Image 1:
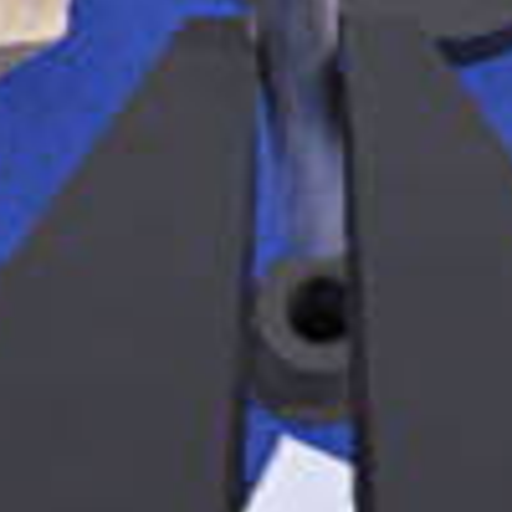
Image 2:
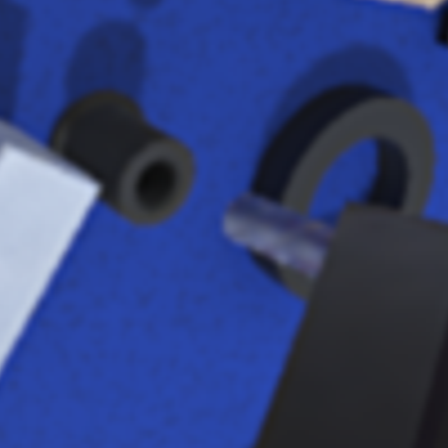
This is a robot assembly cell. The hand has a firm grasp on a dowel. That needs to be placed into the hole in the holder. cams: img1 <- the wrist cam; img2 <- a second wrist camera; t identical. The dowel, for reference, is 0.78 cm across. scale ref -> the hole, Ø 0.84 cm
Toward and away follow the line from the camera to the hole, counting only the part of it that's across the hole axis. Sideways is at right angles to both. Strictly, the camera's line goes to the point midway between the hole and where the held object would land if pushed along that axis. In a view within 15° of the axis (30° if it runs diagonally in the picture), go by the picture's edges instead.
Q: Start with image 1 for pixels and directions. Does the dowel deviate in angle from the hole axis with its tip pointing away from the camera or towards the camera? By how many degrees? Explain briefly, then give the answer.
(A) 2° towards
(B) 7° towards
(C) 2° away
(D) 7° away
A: If it were straight, the dowel would be seen about 19° from end-on
It's seen about 26° from end-on
Its rear end leans 26 - 19 = 7° away from the camera, so its tip points towards the camera
So: B
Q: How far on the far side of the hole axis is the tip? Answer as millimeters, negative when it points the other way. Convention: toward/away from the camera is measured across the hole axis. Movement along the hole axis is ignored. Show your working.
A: Image 1: tip at (321, 229), hole at (321, 307)
Image 2: tip at (237, 214), hole at (159, 183)
Let g be the gap along the axis, d the offset away from image 1's camera, and s the offset to the right in image 1
s ≈ -0.4 mm
In image 1 it looks 8.6 mm out along the axis: 0.29 g + 0.96 d = 8.6
In image 2 it looks 12.9 mm out along the axis: 0.71 g + 0.62 d + 0.34 s = 12.9
Solving: g = 14.3 mm, d = 4.6 mm
So: 4.6
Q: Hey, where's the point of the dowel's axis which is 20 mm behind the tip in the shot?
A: (309, 144)
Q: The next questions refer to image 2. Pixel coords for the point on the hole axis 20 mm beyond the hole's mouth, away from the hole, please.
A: (238, 233)
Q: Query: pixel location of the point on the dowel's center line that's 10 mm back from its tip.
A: (284, 235)
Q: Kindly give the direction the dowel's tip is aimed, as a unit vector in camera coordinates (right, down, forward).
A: [-0.78, -0.33, 0.53]
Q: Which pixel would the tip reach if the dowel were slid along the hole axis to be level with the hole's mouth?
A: (181, 180)
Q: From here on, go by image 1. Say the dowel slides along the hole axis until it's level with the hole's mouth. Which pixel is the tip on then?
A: (319, 270)
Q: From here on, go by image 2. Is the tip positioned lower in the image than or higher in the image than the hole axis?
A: higher
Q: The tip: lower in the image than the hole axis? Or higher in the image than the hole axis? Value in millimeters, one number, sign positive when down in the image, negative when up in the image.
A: -2.5
